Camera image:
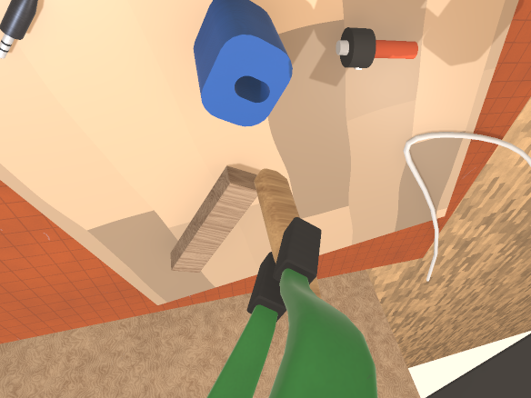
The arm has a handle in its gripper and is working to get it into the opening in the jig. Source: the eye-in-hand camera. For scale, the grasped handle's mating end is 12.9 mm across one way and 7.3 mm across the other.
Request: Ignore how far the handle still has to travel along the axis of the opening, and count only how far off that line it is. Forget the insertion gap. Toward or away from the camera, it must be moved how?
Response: Away from the camera
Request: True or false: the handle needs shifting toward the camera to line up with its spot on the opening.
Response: False
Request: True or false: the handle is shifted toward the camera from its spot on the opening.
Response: True
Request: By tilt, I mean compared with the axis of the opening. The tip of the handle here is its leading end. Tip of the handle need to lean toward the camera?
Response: No
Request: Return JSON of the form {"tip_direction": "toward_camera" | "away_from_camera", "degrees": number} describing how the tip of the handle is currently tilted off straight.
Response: {"tip_direction": "toward_camera", "degrees": 2}
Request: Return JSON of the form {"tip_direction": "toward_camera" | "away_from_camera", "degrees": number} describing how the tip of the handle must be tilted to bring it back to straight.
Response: {"tip_direction": "away_from_camera", "degrees": 2}
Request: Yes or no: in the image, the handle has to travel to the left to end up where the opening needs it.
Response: No
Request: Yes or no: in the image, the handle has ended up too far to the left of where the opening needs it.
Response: Yes
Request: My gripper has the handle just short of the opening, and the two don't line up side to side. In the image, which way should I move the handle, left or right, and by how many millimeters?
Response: Right, 4 mm
